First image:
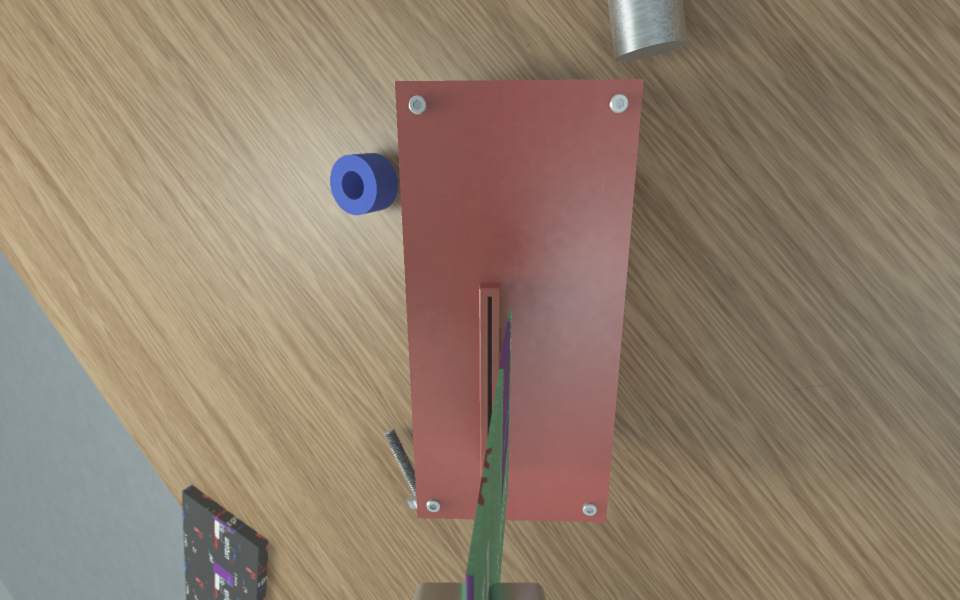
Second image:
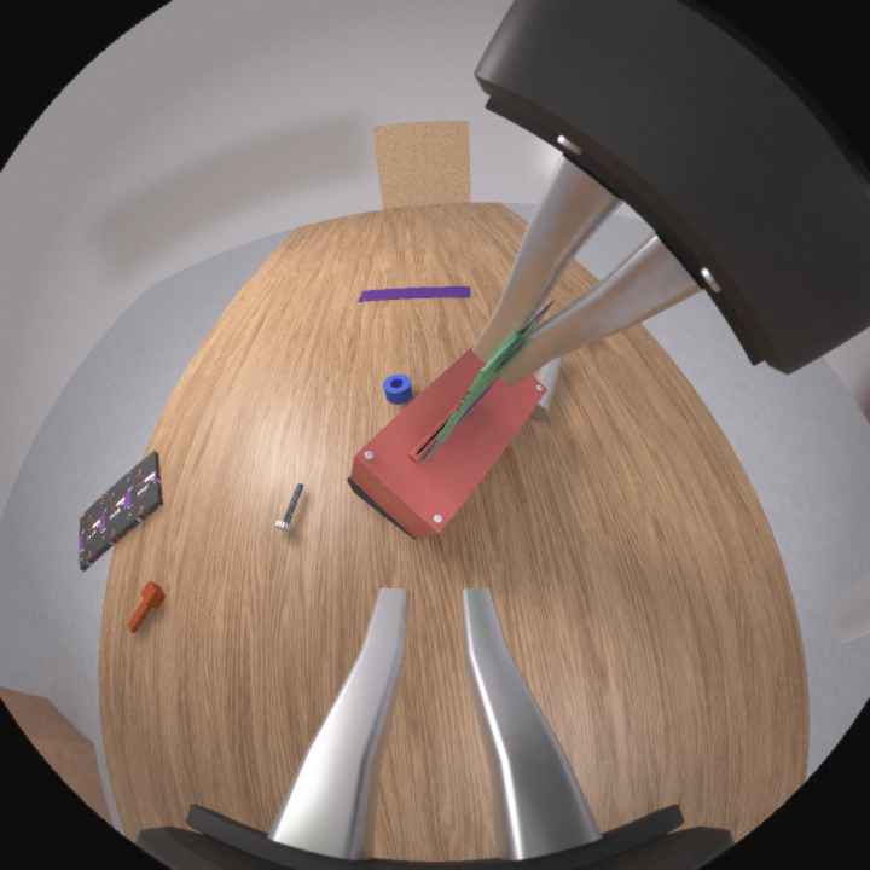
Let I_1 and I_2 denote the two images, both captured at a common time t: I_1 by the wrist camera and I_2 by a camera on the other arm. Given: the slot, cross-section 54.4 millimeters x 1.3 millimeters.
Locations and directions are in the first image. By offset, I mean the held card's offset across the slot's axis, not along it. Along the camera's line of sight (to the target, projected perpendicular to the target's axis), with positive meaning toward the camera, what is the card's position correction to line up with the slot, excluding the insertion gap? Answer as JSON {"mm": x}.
{"mm": 3.2}
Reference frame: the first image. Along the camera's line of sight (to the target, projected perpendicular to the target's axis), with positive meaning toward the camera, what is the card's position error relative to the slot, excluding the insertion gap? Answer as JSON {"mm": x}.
{"mm": -3.2}
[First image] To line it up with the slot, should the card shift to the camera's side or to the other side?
the camera's side
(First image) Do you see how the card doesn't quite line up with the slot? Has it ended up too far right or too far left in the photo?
It's ended up too far right.
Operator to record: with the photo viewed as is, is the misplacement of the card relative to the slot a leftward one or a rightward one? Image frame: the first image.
Rightward
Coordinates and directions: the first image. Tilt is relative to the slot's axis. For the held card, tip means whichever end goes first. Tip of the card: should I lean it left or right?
Left.
